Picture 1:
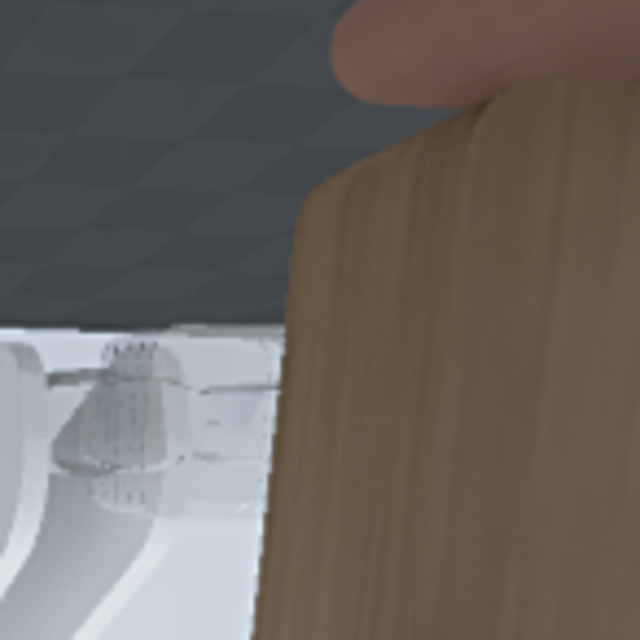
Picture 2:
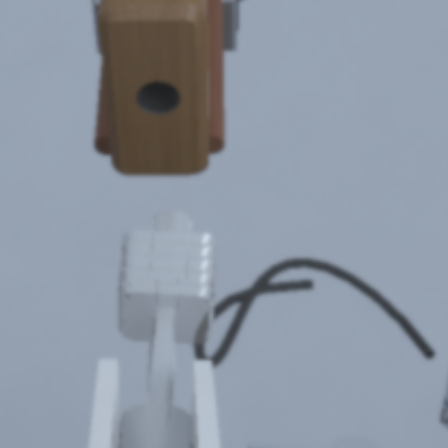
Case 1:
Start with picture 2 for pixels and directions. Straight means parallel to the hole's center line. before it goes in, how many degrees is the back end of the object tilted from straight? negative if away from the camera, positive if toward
-5°

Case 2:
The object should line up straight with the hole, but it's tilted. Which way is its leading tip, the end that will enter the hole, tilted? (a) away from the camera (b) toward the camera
b

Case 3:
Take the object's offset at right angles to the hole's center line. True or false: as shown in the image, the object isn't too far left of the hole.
True

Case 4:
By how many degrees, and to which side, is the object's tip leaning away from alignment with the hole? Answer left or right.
2 degrees, right

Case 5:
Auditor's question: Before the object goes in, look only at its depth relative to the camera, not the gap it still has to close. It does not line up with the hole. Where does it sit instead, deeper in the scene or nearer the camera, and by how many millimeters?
Deeper in the scene, 8.3 mm
